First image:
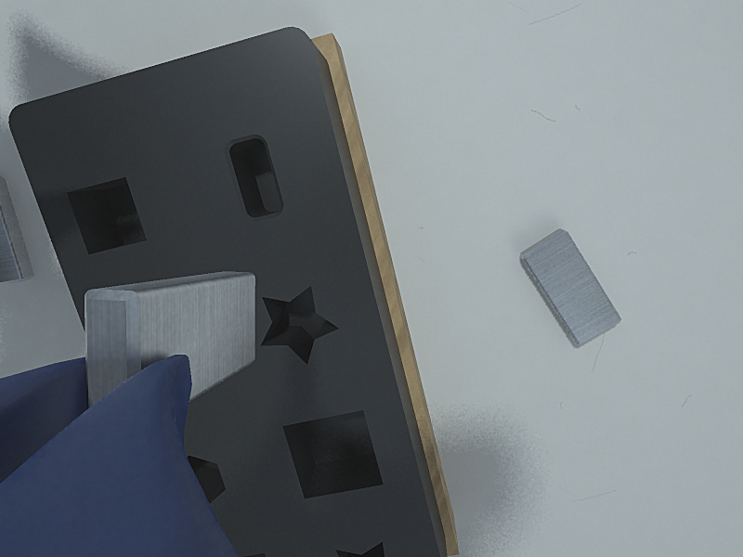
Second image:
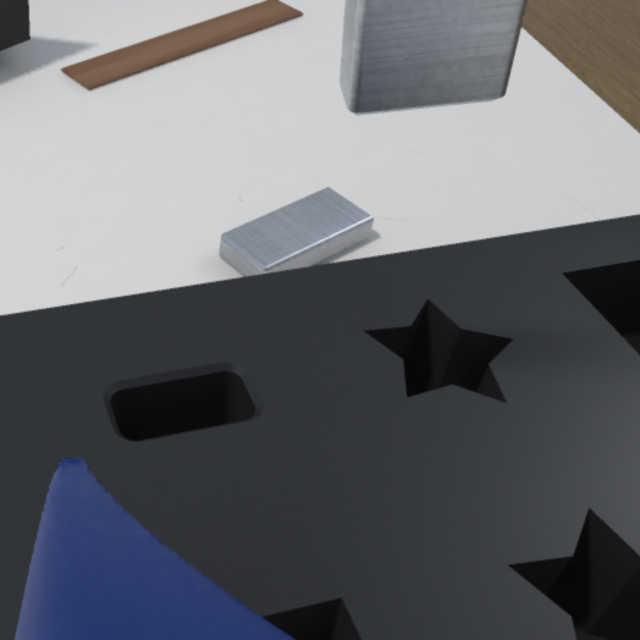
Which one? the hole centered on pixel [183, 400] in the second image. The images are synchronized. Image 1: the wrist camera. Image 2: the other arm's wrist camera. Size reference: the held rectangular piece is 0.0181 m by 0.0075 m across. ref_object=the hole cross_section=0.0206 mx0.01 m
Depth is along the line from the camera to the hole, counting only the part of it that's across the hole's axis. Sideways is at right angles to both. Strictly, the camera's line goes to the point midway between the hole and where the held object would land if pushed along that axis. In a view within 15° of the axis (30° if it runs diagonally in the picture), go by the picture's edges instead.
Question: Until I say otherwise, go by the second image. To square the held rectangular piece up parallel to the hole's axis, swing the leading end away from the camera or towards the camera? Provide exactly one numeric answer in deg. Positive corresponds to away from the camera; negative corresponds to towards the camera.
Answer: -7

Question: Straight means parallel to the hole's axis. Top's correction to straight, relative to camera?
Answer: 7° away from the camera.

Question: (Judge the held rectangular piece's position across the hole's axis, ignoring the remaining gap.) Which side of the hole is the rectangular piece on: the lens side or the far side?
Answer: the far side

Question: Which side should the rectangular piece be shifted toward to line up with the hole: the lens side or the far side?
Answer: the lens side

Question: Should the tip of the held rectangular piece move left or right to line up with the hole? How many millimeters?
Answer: 23 mm left

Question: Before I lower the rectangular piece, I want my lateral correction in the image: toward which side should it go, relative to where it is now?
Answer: The left.

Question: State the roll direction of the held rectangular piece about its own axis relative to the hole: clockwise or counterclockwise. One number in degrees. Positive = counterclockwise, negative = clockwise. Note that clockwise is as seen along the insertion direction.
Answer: -14

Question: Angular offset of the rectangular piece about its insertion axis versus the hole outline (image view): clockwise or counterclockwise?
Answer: clockwise

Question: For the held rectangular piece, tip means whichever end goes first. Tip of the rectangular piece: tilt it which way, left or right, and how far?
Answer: 6° to the left
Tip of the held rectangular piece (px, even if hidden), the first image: x=239, y=317
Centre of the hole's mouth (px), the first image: x=254, y=178
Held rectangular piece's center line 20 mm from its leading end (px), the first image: x=189, y=334
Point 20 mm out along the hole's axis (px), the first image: x=230, y=181
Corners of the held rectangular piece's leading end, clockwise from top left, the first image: x=226, y=276, x=251, y=277, x=251, y=357, x=226, y=355
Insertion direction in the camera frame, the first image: [0.07, -0.21, 0.97]
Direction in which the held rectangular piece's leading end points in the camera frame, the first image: [0.15, -0.07, 0.99]
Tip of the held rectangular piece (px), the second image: x=419, y=95
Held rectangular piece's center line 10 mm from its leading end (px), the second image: x=431, y=18
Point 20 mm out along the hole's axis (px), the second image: x=193, y=297
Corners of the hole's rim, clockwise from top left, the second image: x=106, y=387, x=237, y=364, x=261, y=412, x=123, y=439
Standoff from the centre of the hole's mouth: 45 mm
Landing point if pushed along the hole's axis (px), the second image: x=346, y=358
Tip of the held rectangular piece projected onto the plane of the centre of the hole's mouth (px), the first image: x=288, y=271

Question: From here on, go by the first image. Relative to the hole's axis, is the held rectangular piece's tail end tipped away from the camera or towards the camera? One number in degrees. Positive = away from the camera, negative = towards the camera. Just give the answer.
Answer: 1
